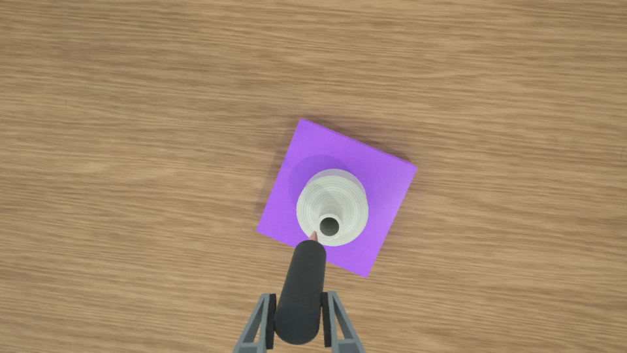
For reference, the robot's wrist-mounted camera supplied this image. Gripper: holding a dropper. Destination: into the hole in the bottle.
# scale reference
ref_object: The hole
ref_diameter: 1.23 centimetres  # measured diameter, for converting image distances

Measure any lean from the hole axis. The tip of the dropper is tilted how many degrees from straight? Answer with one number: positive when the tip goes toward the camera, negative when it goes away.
+2°
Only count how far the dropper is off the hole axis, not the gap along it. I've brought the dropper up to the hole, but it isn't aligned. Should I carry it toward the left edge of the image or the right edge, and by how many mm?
The right edge, 7.9 mm
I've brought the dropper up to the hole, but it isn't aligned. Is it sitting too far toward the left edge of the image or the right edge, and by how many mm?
The left edge, 7.9 mm
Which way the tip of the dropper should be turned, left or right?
It should be turned to the right.
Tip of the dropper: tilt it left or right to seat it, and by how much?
Right by 2°
